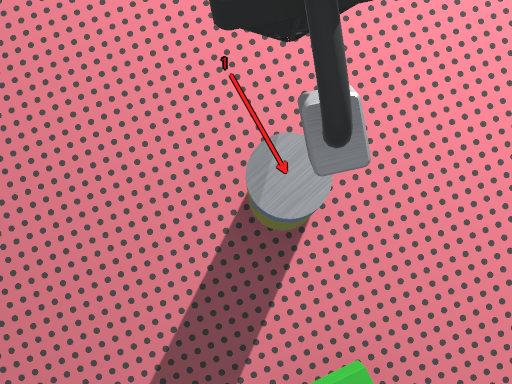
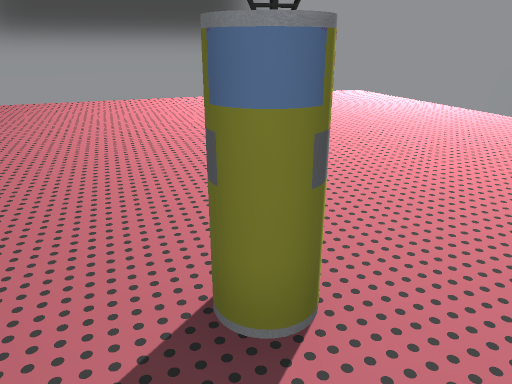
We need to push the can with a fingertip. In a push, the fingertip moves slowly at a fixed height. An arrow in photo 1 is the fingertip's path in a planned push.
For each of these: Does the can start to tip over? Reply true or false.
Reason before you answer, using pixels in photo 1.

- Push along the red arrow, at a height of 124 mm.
Center of mass: (285, 187)
Path: (231, 75) to (285, 171)
The push is 124 mm up, and the edge of the base is 26 mm past the center of mass.
Tipping takes table friction over about 0.2, and most tables have more.
Answer: true
